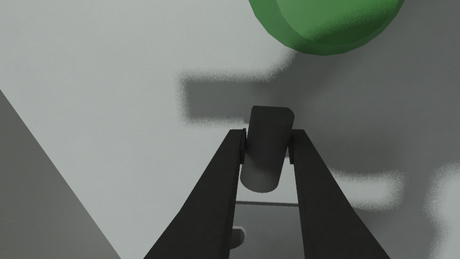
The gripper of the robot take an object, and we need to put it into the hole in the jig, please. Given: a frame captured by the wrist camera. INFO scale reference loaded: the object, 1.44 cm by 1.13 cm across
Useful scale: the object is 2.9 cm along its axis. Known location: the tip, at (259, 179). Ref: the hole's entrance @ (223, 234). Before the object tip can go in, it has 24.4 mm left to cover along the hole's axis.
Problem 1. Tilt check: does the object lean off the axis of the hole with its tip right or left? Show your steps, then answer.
Tip at (259, 179)
20 mm back along its center line: (268, 135)
If it were straight, that would be at (261, 130)
The difference has a component of 6.3 px right
At about 2.9 px/mm, that's 6.3 / 2.9 = 2.2 mm
Its rear end leans asin(2.2 / 20) = 6° that way, so its tip points left
Answer: Left
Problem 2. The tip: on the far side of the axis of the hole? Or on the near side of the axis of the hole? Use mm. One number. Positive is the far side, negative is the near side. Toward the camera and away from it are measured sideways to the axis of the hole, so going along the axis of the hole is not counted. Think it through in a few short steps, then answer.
Tip at (259, 179), hole at (223, 234)
Gap along the axis ≈ 24.4 mm
Pushed straight in, it lands at (256, 232)
Its miss has a component of 3.2 px to the far side
Scale that way ≈ 1.63 px/mm
Offset = 3.2 / 1.63 = 2.0 mm
Answer: 2.0
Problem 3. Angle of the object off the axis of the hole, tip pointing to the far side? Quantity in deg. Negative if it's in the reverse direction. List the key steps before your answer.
If it were straight, the object would be seen about 58° from end-on
It's seen about 49° from end-on
Its rear end leans 58 - 49 = 9° to the near side, so its tip points to the far side
Answer: 9
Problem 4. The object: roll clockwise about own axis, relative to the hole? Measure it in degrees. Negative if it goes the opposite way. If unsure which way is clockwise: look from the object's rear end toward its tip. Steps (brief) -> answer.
Across its tip, its midline runs from (240, 178) to (278, 179)
Matched to the hole, that would run from (240, 176) to (278, 182)
So it's rolled about 10° counterclockwise
Answer: -10
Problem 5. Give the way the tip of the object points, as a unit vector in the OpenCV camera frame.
[-0.17, 0.80, 0.58]
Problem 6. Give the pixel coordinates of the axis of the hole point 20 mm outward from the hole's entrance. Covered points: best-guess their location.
(223, 191)
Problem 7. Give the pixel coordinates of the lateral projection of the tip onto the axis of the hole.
(224, 181)
